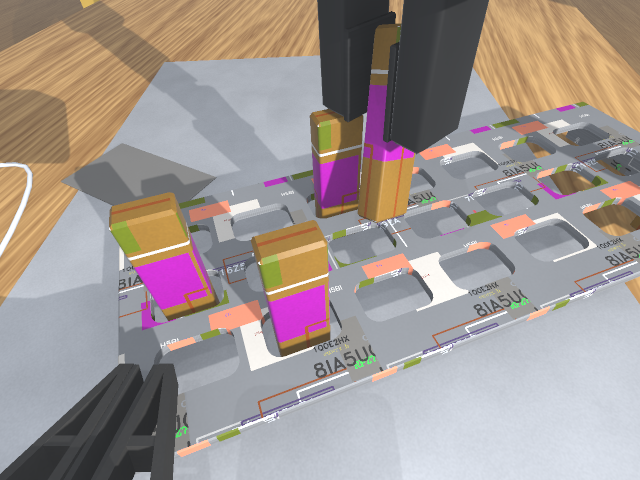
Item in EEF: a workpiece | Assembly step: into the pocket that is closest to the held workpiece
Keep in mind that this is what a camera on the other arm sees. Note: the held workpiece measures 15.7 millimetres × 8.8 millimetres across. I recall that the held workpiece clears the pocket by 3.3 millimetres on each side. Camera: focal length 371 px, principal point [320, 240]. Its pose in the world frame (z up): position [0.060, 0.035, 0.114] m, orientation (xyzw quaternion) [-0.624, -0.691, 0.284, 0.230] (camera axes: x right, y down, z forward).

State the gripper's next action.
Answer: Swing the workpiece's top 24 deg closer to the camera, pivoting on its tip. Twist it 21 deg clockwise, as seen from its top. Move the workpiece 6 mm left and 2 mm closer to the camera. Then guide it straight in.
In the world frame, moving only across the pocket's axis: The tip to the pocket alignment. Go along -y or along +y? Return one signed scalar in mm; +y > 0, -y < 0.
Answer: -6
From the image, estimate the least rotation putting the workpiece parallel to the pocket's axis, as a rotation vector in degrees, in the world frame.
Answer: [2, 24, 0]
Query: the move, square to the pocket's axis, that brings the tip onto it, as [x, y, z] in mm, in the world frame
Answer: [2.2, -6.1, 0.0]
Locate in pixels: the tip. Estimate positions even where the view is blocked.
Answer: [381, 215]
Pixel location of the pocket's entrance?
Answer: [361, 241]
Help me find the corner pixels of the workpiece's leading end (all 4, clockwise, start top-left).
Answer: [360, 216], [387, 209], [403, 214], [376, 223]
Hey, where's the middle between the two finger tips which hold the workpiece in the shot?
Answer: [385, 120]
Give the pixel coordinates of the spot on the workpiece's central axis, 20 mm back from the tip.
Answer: [389, 155]
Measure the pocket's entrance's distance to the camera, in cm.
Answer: 13.1 cm
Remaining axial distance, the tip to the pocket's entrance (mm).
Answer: 11 mm
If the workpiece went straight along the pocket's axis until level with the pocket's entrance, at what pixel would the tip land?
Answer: [379, 237]
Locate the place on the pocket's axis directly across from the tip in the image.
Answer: [363, 219]
